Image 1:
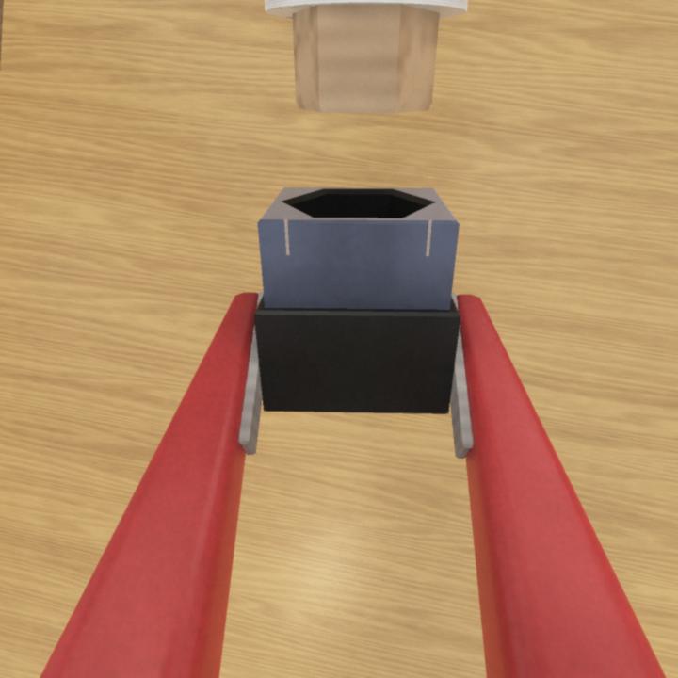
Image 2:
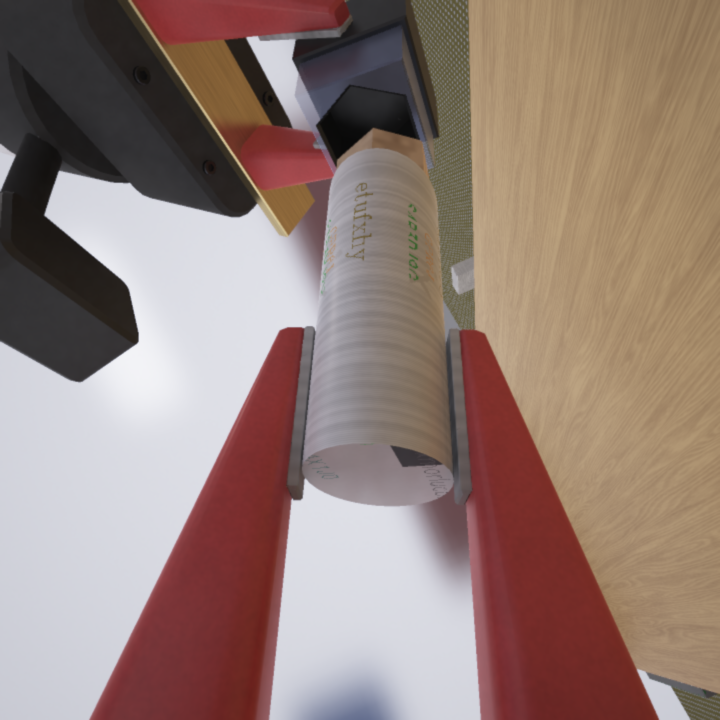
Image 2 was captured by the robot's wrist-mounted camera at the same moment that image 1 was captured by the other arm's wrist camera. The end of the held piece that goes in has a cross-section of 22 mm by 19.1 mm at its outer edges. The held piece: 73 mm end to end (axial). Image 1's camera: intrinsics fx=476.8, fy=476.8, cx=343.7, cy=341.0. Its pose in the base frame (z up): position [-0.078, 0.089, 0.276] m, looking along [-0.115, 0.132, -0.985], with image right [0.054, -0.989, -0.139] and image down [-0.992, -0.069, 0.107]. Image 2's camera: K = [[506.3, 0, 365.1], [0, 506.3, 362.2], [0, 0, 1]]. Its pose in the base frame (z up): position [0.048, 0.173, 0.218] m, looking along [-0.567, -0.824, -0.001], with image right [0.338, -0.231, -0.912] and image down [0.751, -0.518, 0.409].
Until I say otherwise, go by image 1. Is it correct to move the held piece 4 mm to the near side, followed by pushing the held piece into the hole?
Not yet. Turn the held piece 5° counterclockwise, as seen from its rear end. Then make that move, and push it straight in.

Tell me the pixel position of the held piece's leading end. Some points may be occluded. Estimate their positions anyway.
(362, 109)

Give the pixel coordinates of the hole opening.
(358, 201)

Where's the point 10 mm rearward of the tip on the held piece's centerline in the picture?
(364, 36)

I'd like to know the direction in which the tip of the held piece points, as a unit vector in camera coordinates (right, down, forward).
[-0.01, 0.88, 0.48]

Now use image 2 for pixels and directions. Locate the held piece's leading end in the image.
(384, 168)

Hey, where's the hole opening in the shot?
(369, 134)

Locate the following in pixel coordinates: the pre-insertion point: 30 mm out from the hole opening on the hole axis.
(366, 220)

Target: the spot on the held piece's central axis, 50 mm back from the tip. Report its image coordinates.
(381, 354)

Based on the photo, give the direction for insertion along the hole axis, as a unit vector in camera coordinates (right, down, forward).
[0.03, -0.85, 0.53]

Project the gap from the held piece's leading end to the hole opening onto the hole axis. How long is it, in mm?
14 mm

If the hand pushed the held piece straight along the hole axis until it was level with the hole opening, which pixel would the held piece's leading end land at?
(385, 131)

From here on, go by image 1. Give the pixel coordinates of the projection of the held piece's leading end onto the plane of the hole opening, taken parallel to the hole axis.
(361, 196)
